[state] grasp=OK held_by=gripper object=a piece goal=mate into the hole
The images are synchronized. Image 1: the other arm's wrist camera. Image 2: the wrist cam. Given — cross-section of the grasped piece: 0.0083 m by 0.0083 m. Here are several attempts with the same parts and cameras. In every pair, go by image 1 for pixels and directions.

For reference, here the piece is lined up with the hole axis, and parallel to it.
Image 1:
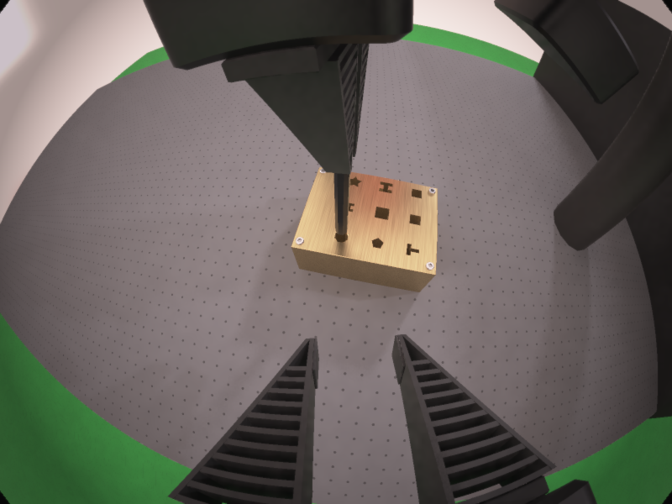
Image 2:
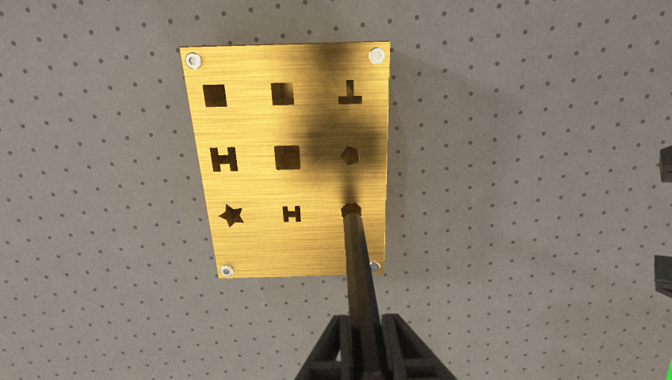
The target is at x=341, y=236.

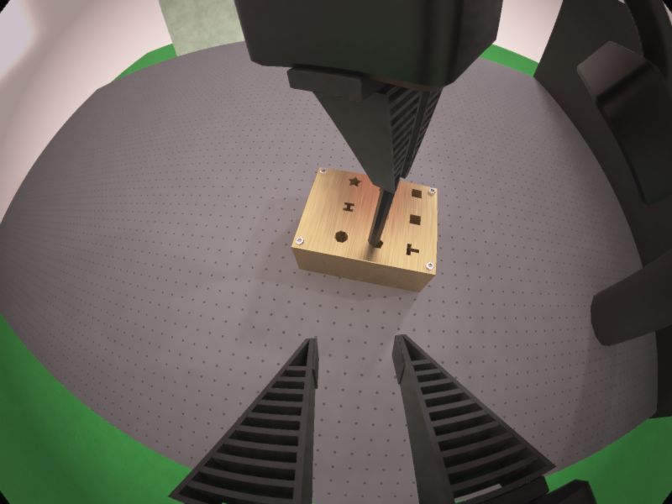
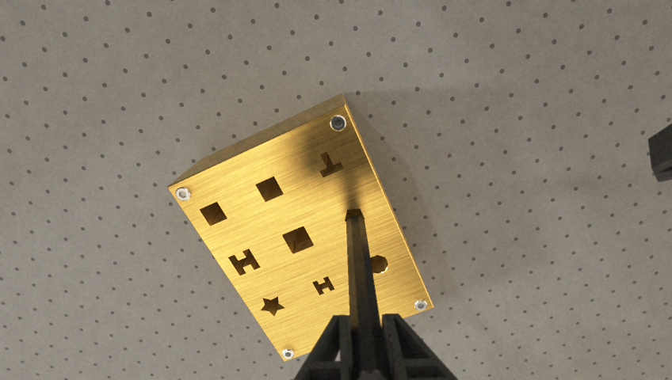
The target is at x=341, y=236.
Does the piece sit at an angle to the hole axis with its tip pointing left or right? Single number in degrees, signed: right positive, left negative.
-1.6
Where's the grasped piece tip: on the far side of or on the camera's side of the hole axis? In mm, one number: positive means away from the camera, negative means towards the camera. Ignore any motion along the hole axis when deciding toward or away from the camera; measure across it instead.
-0.9
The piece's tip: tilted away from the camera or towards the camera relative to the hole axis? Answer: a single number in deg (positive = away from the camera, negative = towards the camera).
-0.4
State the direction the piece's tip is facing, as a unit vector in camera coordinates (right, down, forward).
[-0.02, 0.44, 0.90]
